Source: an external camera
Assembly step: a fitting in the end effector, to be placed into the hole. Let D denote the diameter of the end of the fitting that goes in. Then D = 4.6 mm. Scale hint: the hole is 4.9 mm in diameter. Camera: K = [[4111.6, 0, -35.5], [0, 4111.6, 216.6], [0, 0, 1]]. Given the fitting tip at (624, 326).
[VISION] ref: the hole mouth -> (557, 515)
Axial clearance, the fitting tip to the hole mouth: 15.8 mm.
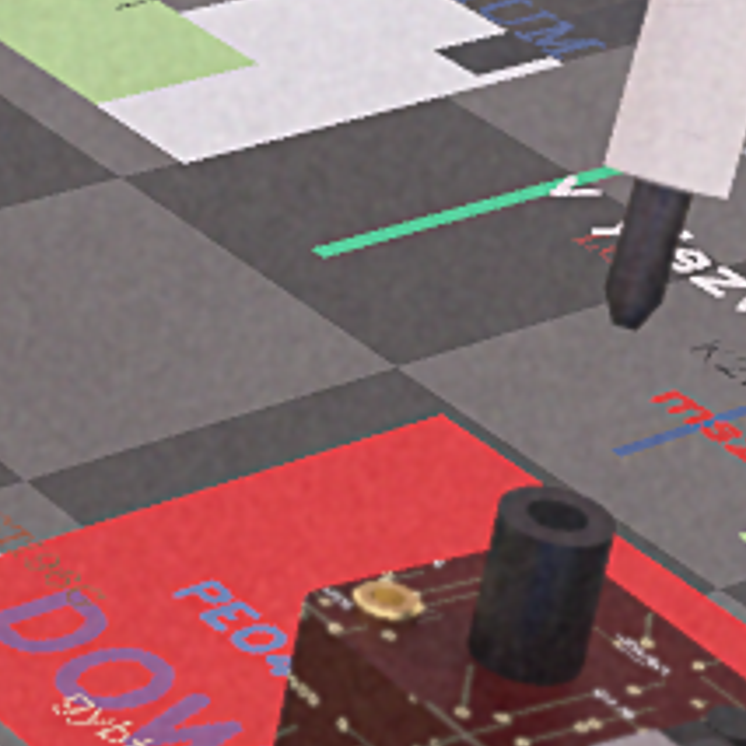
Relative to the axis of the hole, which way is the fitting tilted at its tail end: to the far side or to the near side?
far side
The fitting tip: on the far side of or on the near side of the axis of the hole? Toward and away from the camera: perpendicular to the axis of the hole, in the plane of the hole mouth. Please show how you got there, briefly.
Tip at (624, 326), hole at (557, 515)
Gap along the axis ≈ 15.8 mm
Pushed straight in, it lands at (582, 504)
Its miss has a component of 16.8 px to the far side
Scale that way ≈ 5.87 px/mm
Offset = 16.8 / 5.87 = 2.9 mm
Answer: far side
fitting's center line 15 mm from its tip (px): (677, 139)
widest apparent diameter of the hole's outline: 64 px
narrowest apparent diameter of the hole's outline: 29 px
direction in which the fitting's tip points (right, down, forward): [-0.25, 0.96, 0.11]
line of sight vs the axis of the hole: 62°
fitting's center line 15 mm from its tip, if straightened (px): (665, 151)
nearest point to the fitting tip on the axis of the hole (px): (598, 337)
